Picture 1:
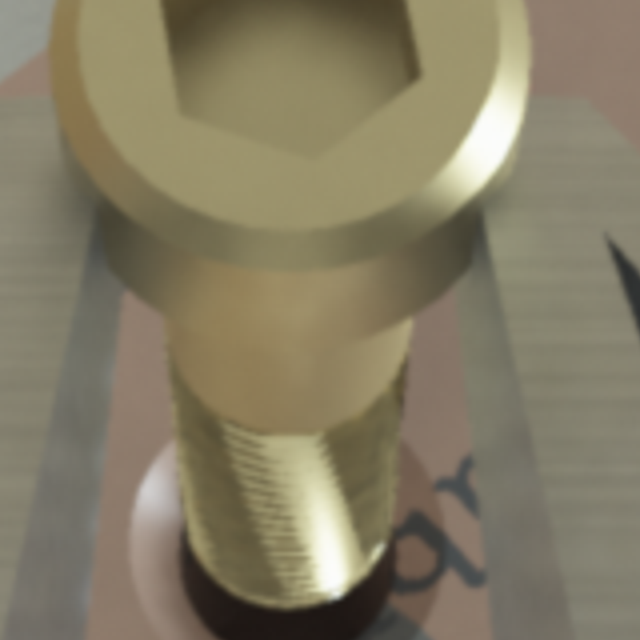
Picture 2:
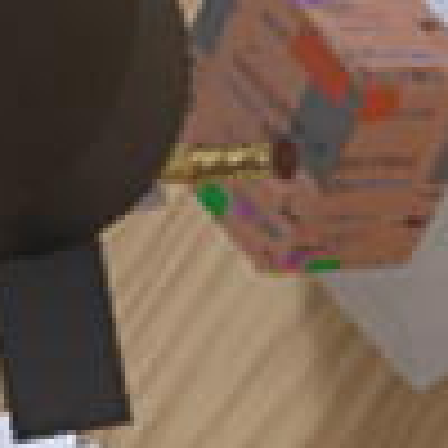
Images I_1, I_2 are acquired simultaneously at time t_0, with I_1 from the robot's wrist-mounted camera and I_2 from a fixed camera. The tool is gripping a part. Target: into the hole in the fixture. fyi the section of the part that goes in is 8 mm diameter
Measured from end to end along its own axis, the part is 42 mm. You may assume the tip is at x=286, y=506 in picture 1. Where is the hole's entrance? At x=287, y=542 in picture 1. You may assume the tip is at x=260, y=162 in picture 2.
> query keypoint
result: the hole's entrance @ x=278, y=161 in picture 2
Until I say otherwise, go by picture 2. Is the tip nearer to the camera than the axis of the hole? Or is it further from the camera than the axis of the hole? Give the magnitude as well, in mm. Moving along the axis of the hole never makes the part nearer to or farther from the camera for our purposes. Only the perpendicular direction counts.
0.0 mm
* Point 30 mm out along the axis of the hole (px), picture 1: x=287, y=265
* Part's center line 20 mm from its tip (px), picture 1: x=287, y=324
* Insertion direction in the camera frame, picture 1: [0.00, 0.46, 0.89]
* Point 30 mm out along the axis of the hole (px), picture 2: x=162, y=164
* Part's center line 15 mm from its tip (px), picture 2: x=203, y=163
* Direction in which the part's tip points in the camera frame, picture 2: [0.67, -0.11, 0.73]
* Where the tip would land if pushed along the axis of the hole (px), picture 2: x=278, y=161
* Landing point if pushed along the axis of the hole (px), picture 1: x=286, y=541

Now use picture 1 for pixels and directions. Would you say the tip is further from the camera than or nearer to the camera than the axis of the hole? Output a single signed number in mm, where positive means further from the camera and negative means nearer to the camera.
0.0
